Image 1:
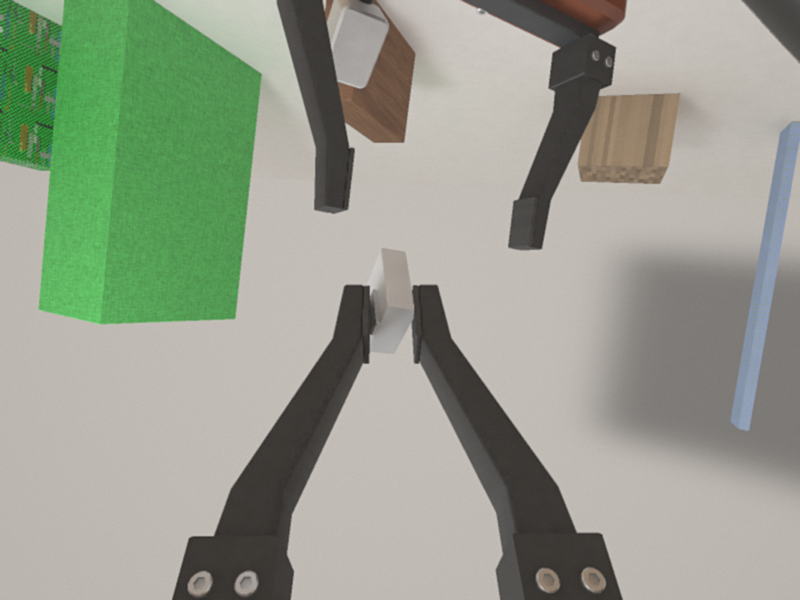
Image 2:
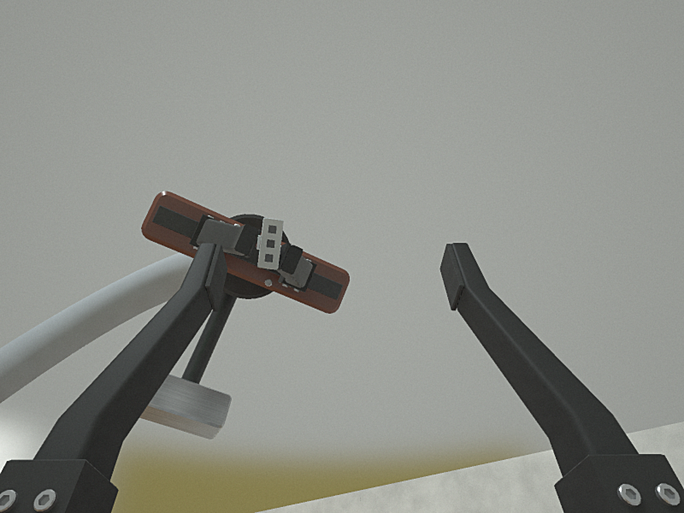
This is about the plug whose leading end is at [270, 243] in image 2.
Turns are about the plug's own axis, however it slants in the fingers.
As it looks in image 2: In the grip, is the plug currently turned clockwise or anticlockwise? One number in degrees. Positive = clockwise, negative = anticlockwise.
-17
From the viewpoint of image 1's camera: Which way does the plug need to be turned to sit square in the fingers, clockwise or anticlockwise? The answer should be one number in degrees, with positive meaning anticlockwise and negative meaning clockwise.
+17
